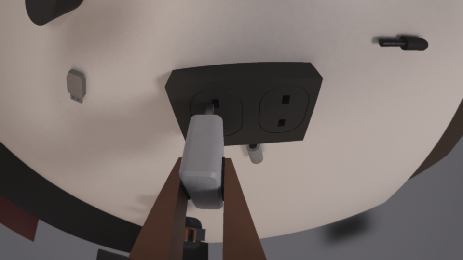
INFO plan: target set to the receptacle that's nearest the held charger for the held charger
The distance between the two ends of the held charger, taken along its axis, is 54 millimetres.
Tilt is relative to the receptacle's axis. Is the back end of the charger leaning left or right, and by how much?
Left, 2°
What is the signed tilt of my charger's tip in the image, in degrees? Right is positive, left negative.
2°
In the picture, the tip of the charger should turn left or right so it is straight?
left
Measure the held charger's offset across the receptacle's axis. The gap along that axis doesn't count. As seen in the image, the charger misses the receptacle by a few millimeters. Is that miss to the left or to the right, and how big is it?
To the left, 3.5 mm
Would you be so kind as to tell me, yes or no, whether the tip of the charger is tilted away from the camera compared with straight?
Yes
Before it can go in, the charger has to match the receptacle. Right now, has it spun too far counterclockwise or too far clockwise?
clockwise
